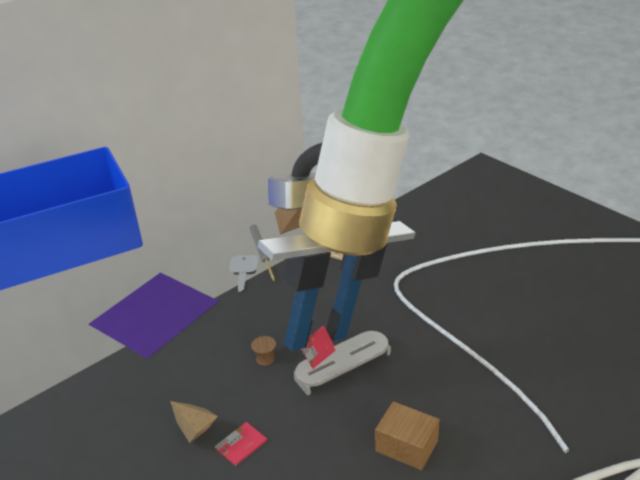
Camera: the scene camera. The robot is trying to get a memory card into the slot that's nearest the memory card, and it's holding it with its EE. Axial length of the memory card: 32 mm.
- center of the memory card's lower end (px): (323, 359)
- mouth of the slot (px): (321, 367)
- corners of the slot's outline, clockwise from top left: (307, 372), (333, 359), (335, 362), (309, 374)
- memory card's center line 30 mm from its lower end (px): (312, 337)
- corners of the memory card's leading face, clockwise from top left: (311, 367), (334, 349), (336, 350), (313, 369)
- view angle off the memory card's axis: 39.1°
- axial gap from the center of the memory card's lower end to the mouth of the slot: 12.4 mm
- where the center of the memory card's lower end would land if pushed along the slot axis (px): (324, 370)
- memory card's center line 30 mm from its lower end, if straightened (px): (322, 331)
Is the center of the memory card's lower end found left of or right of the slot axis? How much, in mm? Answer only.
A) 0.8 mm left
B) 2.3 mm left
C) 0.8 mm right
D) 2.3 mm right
D
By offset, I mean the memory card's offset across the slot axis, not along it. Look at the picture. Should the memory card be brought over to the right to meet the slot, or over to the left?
left
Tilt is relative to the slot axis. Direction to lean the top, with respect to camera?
Away from the camera.
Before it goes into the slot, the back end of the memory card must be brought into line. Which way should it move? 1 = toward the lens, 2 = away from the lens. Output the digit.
2
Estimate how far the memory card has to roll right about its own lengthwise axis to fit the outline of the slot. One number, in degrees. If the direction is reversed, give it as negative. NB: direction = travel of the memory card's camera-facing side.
-3.0
